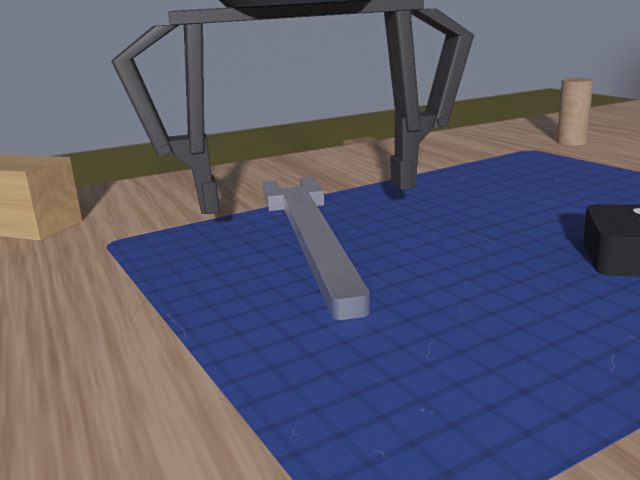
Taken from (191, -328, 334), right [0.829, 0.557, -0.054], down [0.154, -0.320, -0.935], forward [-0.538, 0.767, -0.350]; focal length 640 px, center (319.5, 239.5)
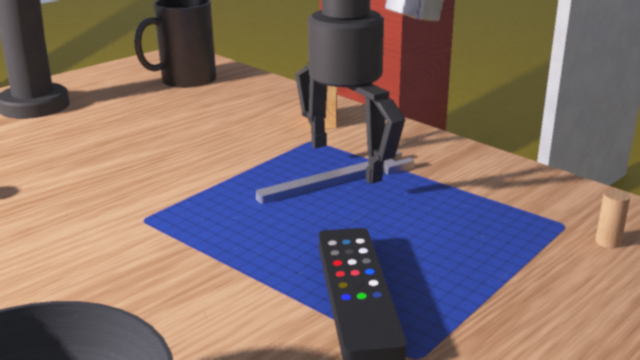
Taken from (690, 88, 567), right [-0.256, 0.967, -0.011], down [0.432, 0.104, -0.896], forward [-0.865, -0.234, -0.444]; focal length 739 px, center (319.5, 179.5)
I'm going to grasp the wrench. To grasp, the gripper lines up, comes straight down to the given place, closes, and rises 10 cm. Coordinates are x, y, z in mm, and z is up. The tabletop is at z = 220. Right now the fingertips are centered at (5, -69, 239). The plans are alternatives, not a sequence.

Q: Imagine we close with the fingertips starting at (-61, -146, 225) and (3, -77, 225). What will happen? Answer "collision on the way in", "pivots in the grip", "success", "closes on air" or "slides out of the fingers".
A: collision on the way in

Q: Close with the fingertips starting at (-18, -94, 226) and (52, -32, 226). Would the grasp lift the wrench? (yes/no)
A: yes

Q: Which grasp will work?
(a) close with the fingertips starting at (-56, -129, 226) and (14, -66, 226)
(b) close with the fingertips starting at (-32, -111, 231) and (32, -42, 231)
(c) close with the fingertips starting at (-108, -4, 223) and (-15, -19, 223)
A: (a)

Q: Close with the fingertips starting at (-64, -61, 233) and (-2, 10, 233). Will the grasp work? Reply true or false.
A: false

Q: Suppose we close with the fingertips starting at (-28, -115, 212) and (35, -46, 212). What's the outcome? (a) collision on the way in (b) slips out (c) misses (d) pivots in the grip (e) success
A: a

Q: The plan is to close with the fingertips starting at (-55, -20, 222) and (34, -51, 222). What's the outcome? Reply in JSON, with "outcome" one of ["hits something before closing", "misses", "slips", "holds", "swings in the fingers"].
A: {"outcome": "hits something before closing"}

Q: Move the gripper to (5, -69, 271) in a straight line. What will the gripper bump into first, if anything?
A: Nothing

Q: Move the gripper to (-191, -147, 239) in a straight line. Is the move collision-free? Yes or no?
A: No

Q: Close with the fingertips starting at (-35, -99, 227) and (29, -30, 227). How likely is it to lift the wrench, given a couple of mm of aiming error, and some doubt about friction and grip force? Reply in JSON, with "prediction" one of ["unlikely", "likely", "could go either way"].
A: {"prediction": "could go either way"}

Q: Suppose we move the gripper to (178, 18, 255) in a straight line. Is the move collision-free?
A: Yes.

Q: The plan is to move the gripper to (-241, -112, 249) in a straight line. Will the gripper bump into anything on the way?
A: Yes
